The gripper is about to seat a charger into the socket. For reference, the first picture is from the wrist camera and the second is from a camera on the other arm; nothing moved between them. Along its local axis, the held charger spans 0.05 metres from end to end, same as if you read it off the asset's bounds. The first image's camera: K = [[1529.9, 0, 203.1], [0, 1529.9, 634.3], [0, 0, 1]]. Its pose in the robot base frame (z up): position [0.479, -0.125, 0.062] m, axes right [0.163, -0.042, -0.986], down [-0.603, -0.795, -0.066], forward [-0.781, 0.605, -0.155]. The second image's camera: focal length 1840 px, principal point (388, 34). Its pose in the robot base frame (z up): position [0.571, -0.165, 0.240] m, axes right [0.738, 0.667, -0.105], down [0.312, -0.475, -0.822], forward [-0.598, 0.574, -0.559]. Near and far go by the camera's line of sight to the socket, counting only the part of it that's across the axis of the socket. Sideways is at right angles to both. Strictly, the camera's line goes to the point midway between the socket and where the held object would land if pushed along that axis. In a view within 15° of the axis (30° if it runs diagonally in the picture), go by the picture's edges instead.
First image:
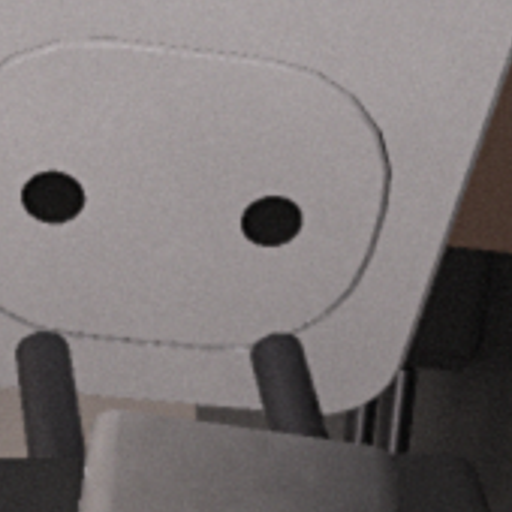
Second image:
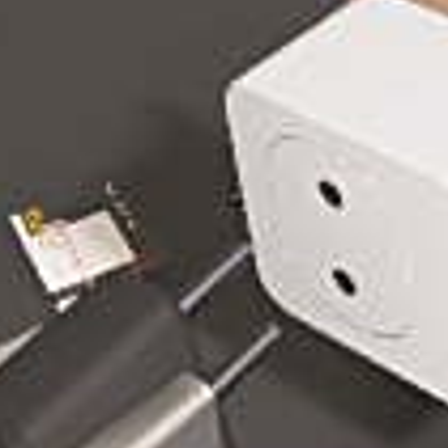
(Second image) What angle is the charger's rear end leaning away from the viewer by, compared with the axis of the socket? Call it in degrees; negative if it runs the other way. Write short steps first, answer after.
If it were straight, the charger would be seen about 63° from end-on
It's seen about 68° from end-on
Its rear end leans 68 - 63 = 5° away from the viewer, so its tip points toward the viewer
Final answer: 5
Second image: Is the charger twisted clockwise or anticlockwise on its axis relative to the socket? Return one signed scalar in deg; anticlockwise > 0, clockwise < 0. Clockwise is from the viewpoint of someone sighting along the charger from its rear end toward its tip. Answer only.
1
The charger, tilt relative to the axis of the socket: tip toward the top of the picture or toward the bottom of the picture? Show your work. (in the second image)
Tip at (261, 289)
20 mm back along its center line: (171, 373)
If it were straight, that would be at (167, 362)
The difference has a component of 11.3 px toward the bottom of the picture
At about 6.61 px/mm, that's 11.3 / 6.61 = 1.7 mm
Its rear end leans asin(1.7 / 20) = 5° that way, so its tip points toward the top of the picture
Final answer: Up
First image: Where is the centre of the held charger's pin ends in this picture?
(160, 348)
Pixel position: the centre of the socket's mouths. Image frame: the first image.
(163, 210)
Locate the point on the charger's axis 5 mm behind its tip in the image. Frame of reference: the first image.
(169, 391)
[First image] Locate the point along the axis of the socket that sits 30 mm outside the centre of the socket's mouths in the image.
(174, 463)
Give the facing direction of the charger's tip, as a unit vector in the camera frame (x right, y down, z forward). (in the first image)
[-0.16, -0.79, 0.59]
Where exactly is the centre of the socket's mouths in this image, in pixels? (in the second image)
(337, 239)
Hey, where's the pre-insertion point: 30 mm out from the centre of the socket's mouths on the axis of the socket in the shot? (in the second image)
(203, 344)
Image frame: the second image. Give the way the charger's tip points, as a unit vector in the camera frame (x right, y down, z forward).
[0.64, -0.57, 0.51]
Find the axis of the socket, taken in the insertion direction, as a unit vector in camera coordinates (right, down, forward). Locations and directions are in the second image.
[0.67, -0.48, 0.57]
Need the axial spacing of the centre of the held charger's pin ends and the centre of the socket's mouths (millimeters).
16.2
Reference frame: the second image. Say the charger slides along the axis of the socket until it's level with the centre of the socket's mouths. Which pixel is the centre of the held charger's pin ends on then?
(332, 233)
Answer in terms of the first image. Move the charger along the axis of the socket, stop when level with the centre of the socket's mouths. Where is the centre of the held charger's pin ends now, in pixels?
(155, 220)
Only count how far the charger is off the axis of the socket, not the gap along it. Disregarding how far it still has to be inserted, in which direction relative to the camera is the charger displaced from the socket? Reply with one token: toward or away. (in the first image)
away
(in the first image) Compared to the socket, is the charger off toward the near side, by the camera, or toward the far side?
Toward the far side, 1.1 mm.
